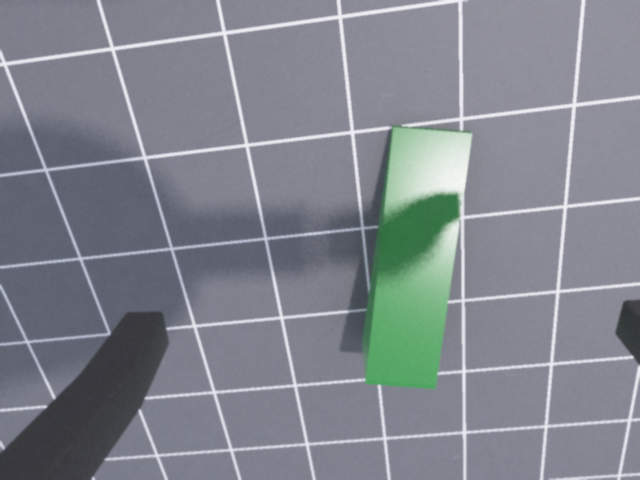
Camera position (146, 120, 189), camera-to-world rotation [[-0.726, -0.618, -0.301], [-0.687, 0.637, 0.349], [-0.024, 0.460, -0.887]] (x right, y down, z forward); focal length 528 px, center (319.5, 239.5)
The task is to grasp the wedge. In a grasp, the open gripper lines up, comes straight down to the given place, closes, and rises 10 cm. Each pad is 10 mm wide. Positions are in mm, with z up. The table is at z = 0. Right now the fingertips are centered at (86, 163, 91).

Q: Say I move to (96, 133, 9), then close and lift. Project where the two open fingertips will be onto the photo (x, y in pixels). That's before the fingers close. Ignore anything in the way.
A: (261, 118) and (565, 106)

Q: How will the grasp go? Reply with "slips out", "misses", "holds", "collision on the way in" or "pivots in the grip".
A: misses

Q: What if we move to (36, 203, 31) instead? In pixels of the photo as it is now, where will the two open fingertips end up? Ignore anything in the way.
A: (254, 367) and (524, 362)
